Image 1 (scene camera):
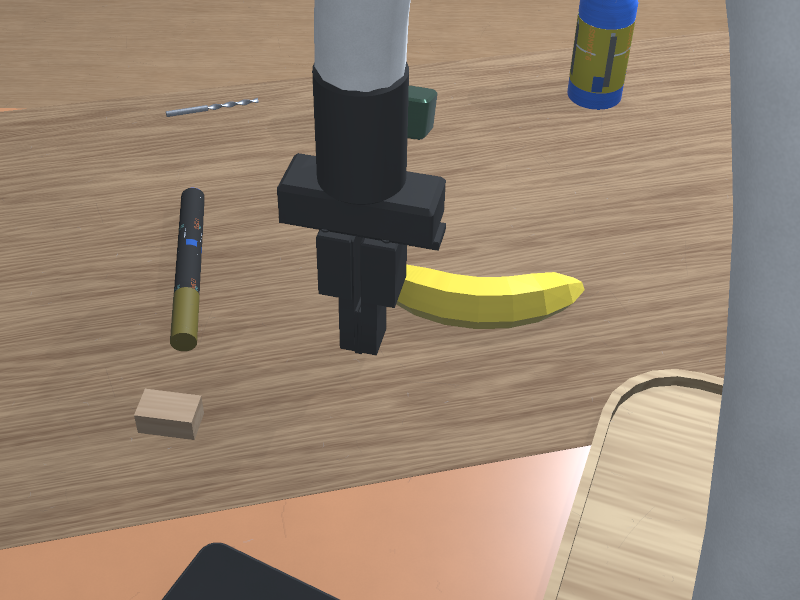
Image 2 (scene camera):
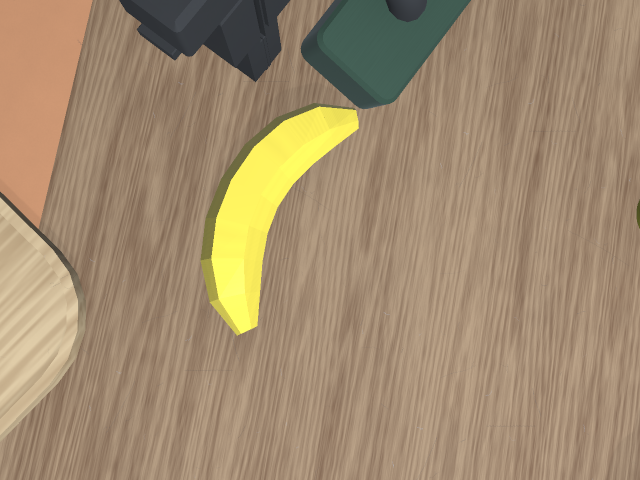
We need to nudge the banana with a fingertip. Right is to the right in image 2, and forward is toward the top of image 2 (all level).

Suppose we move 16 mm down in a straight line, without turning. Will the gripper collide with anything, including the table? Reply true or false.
true
